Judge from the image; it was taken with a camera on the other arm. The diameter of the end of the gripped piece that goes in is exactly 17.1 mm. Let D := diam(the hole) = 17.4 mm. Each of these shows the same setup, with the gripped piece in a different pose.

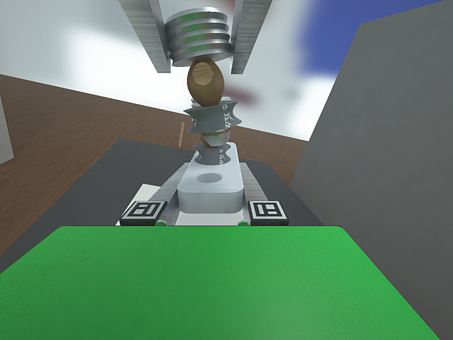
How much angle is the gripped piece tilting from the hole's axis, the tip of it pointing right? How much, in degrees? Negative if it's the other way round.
10
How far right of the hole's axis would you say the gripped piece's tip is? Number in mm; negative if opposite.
7
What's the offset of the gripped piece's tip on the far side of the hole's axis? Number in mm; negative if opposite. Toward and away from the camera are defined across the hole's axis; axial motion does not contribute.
-7
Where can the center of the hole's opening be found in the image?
(208, 176)
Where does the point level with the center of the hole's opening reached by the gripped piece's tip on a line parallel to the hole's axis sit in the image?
(219, 181)

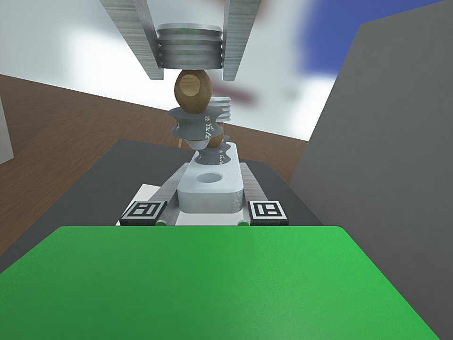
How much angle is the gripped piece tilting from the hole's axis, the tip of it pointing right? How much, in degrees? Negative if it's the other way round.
1
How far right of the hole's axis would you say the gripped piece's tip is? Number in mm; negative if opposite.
-6
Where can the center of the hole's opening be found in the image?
(208, 176)
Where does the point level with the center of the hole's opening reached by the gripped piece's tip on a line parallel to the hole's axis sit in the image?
(200, 177)

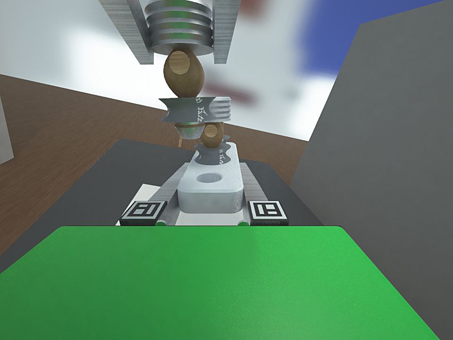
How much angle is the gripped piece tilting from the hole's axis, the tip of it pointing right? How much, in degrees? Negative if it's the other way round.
1
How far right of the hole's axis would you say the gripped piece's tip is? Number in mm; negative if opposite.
-10
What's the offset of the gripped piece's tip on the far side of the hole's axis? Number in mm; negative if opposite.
-6
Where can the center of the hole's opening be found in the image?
(208, 176)
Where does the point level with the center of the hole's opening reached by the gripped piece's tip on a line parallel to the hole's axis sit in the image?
(194, 181)

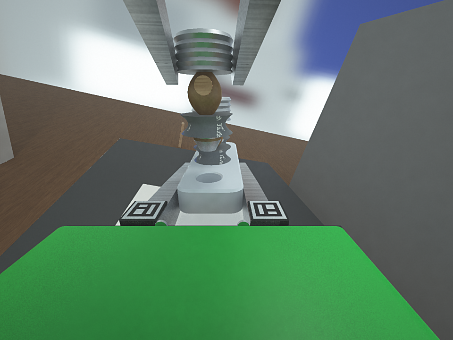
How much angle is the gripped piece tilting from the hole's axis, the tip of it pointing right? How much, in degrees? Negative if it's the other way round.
0
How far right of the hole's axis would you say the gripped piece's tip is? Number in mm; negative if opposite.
0
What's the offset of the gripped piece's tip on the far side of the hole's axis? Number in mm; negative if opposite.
0
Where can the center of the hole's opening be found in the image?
(208, 176)
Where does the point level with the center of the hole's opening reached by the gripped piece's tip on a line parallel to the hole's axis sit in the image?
(208, 176)

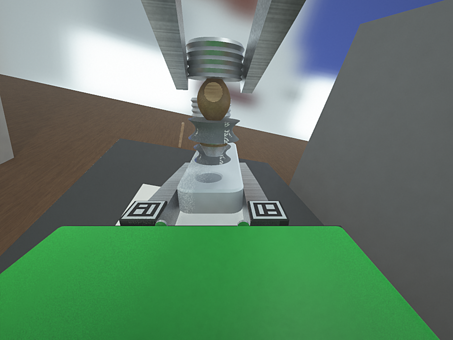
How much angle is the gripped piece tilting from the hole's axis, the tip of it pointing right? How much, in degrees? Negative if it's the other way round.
-2
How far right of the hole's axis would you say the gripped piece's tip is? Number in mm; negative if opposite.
3
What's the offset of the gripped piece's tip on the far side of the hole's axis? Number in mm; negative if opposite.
-1
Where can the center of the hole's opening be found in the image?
(208, 176)
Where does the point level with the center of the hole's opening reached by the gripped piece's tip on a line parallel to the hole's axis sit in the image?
(214, 177)

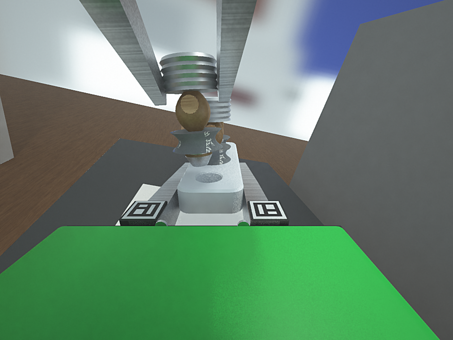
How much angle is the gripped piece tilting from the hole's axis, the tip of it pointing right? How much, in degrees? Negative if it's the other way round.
3
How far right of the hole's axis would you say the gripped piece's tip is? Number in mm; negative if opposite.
-6
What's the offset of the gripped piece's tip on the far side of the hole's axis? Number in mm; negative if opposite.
-1
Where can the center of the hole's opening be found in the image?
(208, 176)
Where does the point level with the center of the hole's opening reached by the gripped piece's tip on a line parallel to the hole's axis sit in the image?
(200, 177)

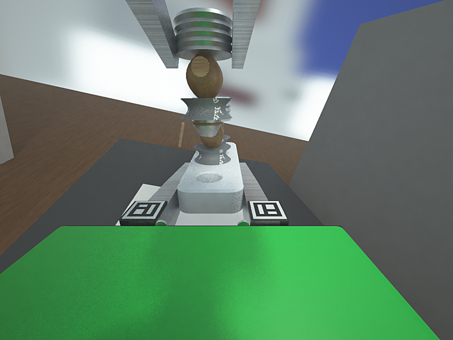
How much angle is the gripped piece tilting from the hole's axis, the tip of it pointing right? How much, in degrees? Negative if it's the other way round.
0
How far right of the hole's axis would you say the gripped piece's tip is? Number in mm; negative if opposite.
0
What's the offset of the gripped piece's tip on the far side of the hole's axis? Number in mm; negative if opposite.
3
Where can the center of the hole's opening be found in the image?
(208, 176)
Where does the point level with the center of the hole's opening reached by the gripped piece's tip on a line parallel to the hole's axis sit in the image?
(209, 175)

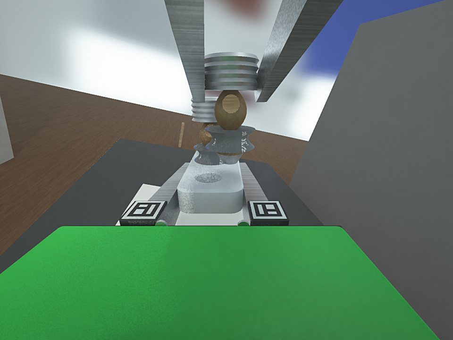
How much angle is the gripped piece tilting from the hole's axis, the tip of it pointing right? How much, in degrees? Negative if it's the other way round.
0
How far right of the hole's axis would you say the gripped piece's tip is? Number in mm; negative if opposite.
14
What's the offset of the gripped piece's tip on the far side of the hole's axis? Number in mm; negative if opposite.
1
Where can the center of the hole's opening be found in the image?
(208, 176)
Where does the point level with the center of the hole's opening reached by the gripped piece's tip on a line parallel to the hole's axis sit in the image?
(229, 175)
